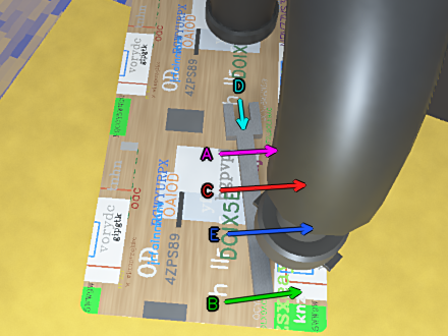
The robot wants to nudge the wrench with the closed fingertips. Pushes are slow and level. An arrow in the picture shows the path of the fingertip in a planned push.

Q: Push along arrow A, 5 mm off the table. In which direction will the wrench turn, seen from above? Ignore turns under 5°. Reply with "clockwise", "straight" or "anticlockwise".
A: clockwise
